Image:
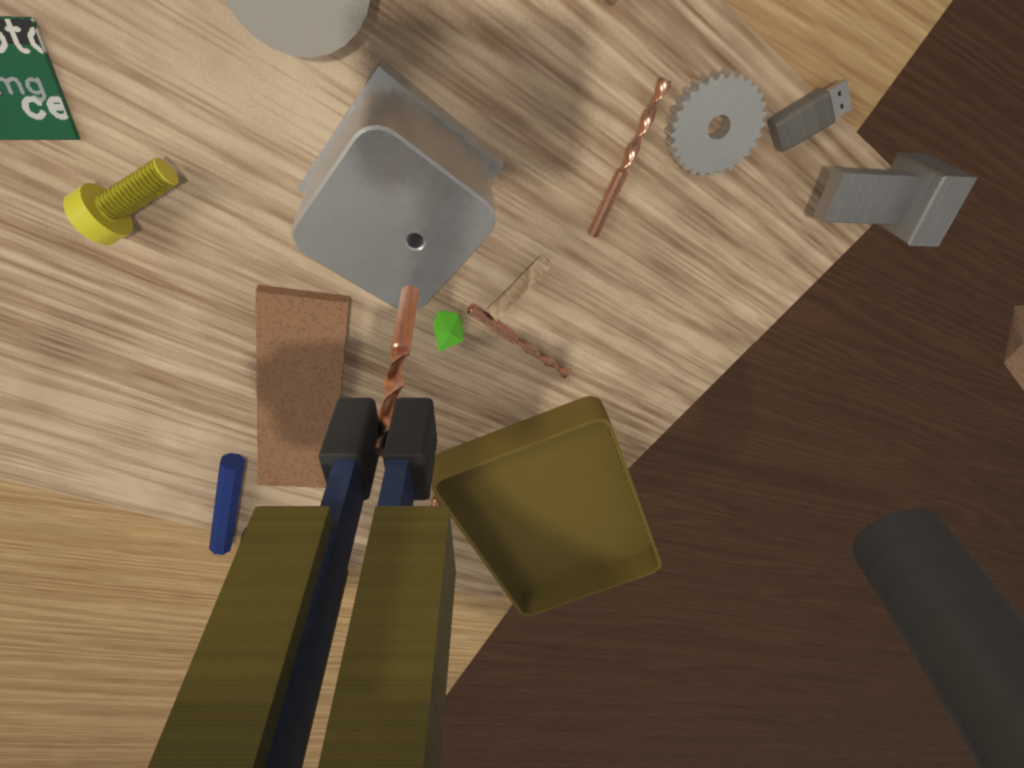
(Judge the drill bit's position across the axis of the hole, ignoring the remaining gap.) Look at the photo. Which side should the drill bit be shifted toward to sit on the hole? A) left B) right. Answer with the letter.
B

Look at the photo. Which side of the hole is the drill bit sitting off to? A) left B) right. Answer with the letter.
A

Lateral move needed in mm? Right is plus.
0.7 mm

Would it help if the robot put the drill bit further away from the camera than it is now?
Yes

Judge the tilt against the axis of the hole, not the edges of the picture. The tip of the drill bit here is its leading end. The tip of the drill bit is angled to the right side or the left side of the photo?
It is angled to the right side.

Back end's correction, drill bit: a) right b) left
a

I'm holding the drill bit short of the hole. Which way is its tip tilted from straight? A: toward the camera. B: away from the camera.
B

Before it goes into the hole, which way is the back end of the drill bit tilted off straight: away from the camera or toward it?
The back end is tilted 1.9° toward the camera.
